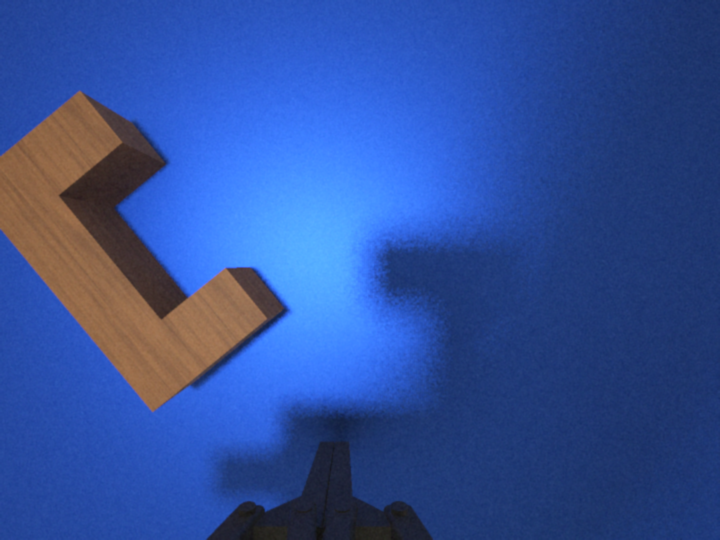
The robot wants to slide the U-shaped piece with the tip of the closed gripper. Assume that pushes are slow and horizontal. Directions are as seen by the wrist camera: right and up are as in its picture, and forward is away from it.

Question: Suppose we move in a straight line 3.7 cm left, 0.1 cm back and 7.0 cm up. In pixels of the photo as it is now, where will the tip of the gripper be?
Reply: (236, 275)

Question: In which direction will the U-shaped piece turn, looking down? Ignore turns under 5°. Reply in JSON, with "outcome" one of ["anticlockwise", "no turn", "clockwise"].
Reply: {"outcome": "anticlockwise"}
